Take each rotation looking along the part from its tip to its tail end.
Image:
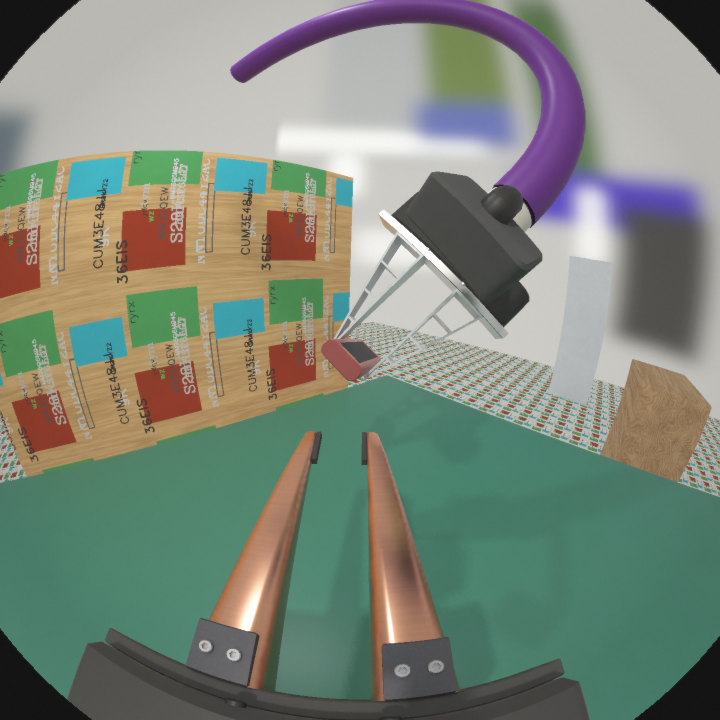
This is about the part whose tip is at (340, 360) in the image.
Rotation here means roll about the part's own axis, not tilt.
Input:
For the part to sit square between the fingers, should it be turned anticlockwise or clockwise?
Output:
Clockwise
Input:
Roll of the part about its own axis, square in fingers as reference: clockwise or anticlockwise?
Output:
Anticlockwise
